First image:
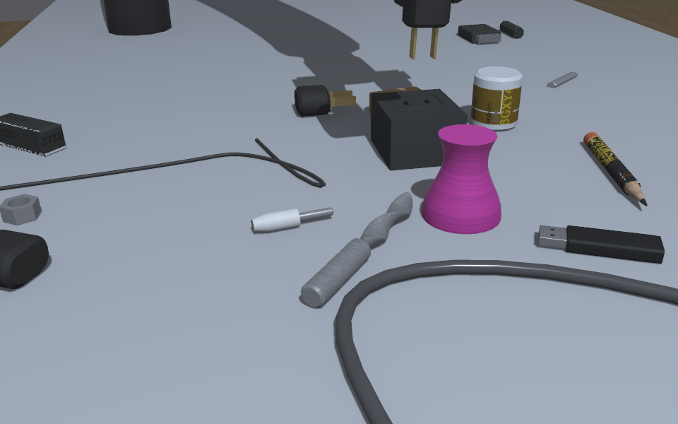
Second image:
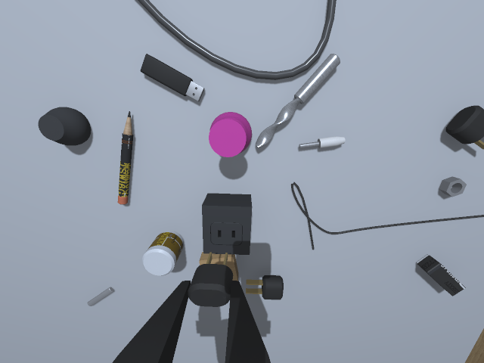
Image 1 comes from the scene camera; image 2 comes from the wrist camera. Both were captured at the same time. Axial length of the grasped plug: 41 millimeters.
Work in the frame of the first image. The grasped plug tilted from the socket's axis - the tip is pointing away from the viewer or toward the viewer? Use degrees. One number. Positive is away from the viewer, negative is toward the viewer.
0

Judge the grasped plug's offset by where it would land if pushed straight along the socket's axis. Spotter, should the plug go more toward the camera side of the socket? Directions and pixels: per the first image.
Yes

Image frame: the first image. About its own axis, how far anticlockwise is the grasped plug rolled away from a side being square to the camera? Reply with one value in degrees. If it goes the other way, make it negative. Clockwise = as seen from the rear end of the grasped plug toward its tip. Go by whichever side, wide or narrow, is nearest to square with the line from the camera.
+20

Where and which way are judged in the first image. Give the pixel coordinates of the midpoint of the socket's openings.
(415, 102)

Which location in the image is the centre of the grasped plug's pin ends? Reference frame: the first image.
(422, 58)

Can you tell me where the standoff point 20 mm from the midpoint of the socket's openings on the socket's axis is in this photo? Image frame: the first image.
(417, 68)

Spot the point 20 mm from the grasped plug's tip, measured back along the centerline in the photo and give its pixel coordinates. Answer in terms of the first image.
(425, 23)

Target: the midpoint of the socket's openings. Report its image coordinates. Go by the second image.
(226, 234)

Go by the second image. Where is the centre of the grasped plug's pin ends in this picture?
(218, 255)

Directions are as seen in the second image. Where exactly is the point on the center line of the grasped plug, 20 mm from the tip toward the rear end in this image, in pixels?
(214, 273)

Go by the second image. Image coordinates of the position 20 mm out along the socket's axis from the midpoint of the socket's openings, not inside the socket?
(224, 247)

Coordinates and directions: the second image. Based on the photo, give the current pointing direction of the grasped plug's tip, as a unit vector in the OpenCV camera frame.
[0.05, -0.30, 0.95]

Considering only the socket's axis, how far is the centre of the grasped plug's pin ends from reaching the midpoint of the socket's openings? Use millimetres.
24.7 mm

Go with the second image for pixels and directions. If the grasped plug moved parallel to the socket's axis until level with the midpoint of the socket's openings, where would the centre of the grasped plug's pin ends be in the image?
(222, 238)

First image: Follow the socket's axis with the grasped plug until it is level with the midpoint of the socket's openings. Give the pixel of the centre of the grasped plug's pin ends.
(420, 99)

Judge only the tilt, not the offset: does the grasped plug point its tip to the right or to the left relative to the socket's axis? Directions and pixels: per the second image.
right

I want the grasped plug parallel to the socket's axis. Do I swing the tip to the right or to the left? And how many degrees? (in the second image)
2 deg left

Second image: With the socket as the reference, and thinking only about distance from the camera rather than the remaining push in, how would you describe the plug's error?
Further from the camera than the target
